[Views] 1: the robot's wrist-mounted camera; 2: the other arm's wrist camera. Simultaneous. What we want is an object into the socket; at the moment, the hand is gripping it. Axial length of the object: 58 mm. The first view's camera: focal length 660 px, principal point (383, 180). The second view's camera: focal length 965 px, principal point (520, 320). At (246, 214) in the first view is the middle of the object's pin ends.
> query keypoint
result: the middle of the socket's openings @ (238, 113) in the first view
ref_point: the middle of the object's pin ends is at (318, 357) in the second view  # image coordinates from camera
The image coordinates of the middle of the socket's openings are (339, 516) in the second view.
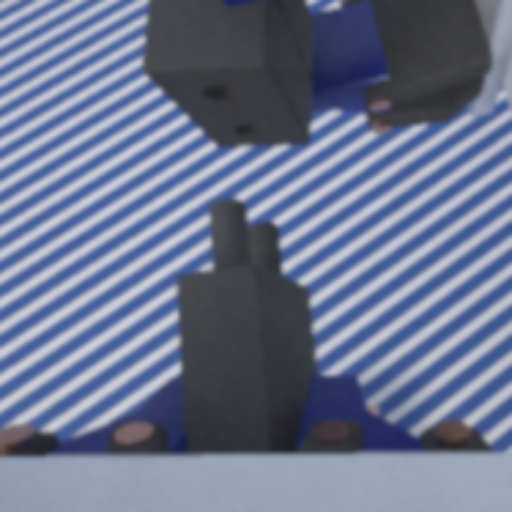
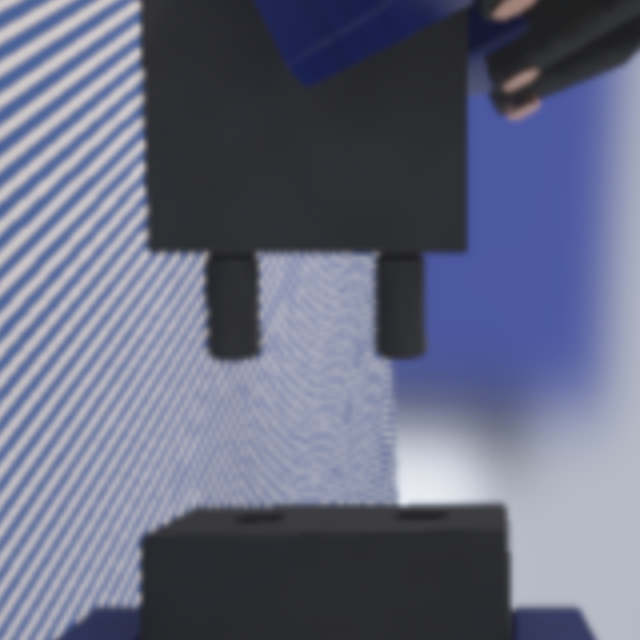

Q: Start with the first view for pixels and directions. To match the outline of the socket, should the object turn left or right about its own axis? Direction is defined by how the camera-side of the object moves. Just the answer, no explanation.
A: right
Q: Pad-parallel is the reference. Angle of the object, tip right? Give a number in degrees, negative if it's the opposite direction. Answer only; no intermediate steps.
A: -7
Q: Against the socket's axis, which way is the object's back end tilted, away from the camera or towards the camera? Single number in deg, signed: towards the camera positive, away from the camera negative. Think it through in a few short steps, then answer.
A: If it were straight, the object would be seen about 78° from end-on
It's seen about 76° from end-on
Its back end leans 78 - 76 = 2° towards the camera, so its tip points away from the camera
Final answer: +2
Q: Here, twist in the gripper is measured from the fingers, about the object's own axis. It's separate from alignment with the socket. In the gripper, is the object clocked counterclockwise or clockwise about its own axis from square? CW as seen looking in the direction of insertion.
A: counterclockwise
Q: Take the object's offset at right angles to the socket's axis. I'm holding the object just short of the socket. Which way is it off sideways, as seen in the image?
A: Right.
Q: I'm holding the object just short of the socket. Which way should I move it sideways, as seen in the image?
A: Left.
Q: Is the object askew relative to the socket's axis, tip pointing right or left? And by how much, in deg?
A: left, 7 degrees
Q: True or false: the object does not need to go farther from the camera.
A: True
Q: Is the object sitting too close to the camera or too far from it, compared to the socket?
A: Too far
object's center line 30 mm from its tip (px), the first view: (261, 399)
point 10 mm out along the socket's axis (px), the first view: (235, 169)
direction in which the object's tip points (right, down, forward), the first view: [-0.14, -0.95, 0.28]
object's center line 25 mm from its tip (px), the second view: (314, 124)
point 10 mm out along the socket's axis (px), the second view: (339, 425)
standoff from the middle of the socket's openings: 17.5 mm
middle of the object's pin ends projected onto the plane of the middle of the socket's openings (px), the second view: (318, 519)
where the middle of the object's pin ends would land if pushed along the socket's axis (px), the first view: (250, 117)
